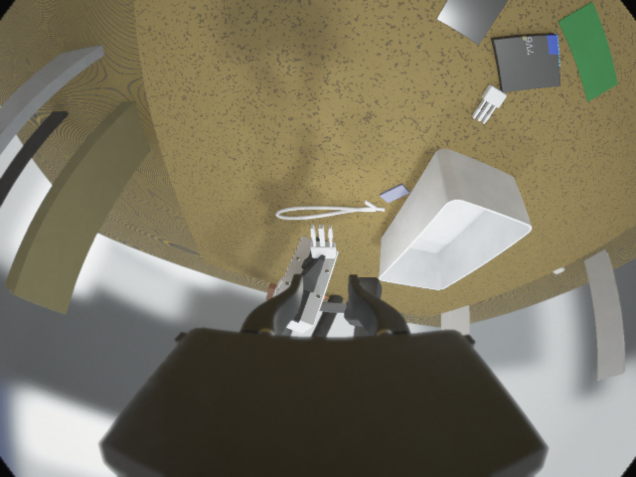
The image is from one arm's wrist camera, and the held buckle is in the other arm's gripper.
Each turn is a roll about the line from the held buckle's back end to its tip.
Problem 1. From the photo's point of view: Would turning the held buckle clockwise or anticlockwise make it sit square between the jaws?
Clockwise
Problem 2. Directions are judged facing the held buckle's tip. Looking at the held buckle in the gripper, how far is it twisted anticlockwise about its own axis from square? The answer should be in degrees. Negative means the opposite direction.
13
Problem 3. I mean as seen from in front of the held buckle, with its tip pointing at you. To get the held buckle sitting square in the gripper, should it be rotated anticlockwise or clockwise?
Clockwise
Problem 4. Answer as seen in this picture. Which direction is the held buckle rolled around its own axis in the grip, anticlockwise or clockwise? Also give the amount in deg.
13 deg anticlockwise
